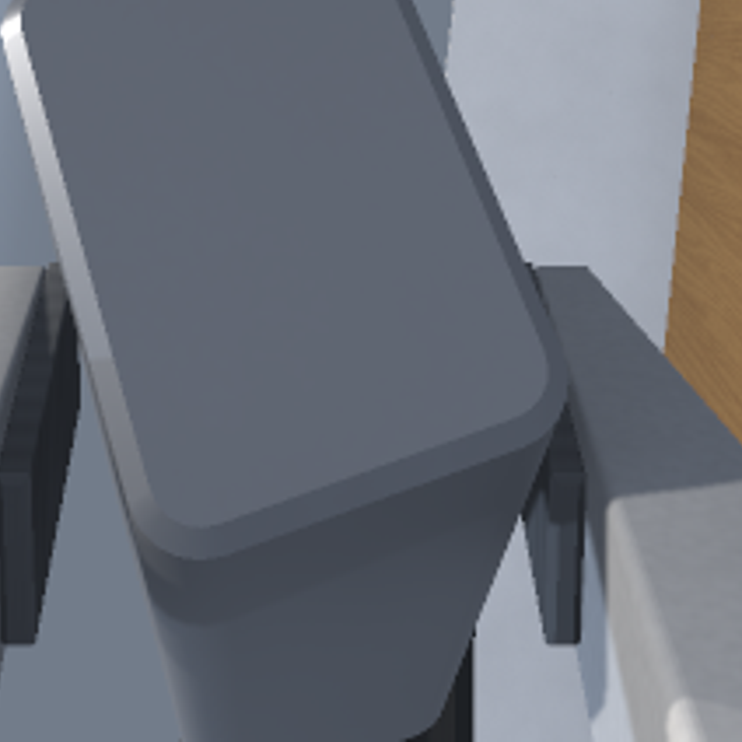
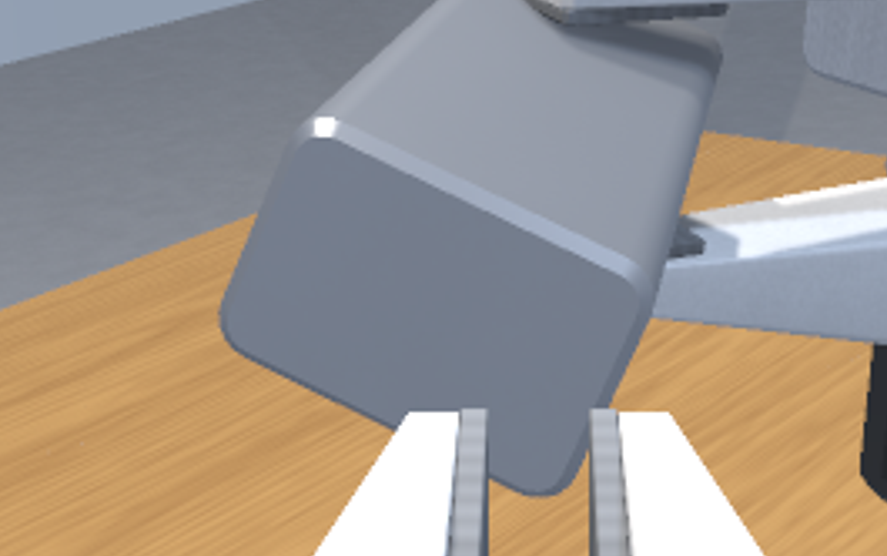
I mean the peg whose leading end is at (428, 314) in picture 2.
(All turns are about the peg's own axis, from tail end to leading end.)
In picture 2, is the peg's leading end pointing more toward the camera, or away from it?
toward

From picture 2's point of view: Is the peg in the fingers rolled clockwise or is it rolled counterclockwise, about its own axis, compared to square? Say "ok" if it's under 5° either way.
clockwise

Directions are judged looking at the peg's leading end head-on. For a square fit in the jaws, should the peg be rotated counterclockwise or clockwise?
counterclockwise

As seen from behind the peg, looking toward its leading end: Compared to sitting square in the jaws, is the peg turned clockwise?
no
